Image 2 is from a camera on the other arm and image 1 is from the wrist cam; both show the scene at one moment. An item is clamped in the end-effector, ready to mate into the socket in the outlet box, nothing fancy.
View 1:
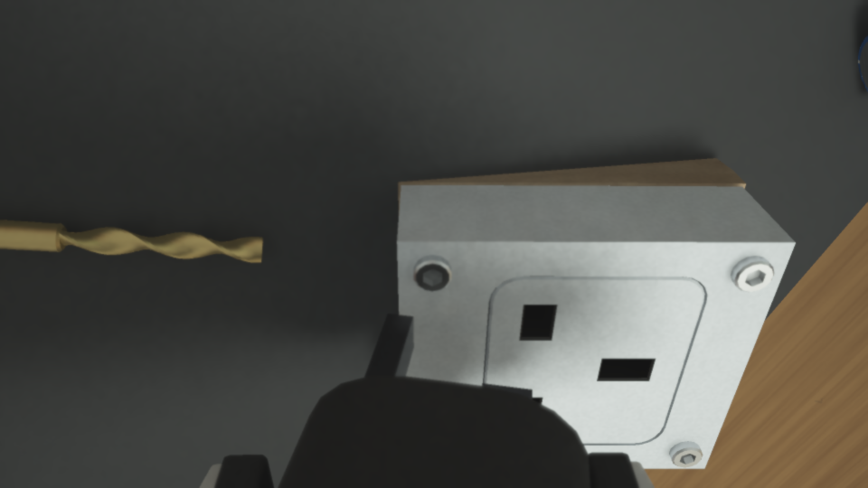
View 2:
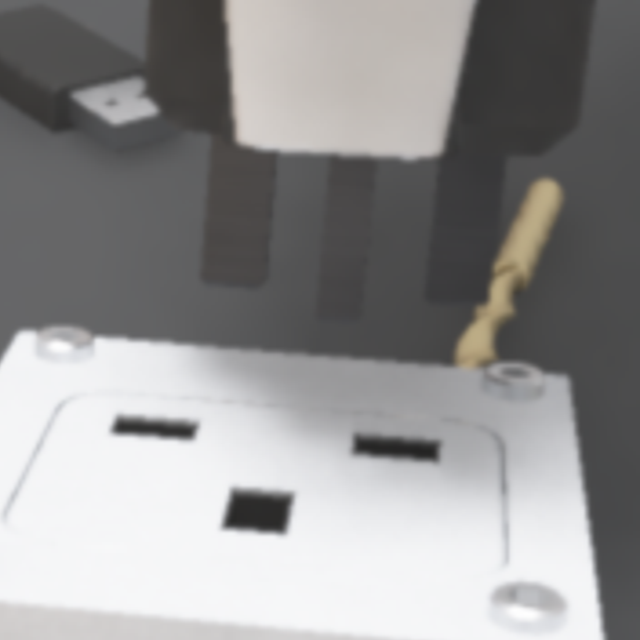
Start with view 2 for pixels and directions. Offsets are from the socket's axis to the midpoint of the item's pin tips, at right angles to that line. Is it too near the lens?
No
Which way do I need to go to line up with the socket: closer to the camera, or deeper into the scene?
Closer to the camera.
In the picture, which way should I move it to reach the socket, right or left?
left
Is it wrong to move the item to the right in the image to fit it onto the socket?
Yes
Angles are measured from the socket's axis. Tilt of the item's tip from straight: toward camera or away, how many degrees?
Toward, 10°
